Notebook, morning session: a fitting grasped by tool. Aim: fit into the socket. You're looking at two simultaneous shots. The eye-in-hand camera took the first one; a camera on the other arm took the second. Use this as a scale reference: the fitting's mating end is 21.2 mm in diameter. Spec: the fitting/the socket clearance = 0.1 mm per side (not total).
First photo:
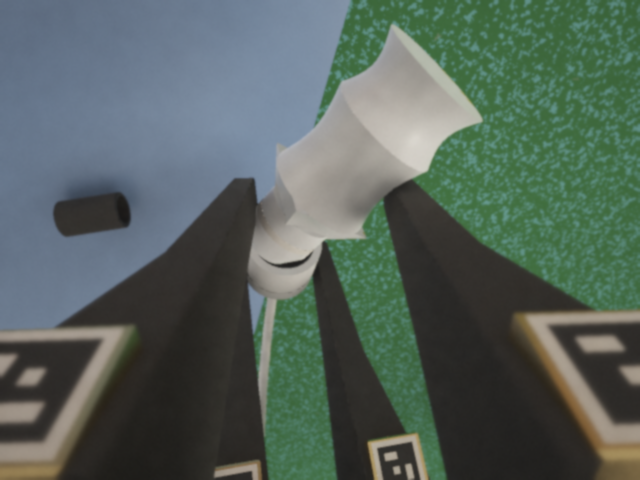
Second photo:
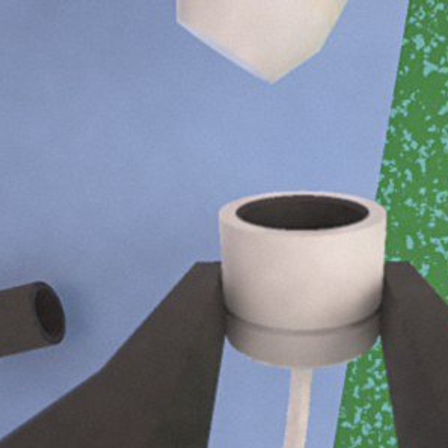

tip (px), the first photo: (268, 244)
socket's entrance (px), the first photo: (284, 241)
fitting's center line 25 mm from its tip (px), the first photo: (320, 192)
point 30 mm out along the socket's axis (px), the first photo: (296, 195)
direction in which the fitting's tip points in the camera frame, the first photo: [-0.64, 0.59, 0.50]
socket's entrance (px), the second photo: (302, 211)
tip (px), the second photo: (225, 52)
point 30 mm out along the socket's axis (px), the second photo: (302, 13)
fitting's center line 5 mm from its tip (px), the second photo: (244, 16)
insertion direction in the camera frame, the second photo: [0.00, 0.88, 0.47]
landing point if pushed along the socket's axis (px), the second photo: (235, 237)
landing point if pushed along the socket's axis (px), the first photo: (261, 279)
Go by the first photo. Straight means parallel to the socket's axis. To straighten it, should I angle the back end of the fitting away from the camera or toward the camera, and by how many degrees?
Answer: Toward the camera, 20 degrees
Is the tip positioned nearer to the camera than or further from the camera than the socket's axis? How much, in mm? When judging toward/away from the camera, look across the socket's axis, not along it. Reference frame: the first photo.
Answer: 17 mm nearer
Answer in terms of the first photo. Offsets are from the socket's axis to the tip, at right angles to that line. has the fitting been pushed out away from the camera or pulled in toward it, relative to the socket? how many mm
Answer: pulled in toward the camera, 17 mm
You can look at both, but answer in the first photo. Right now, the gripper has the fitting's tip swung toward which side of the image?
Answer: Left
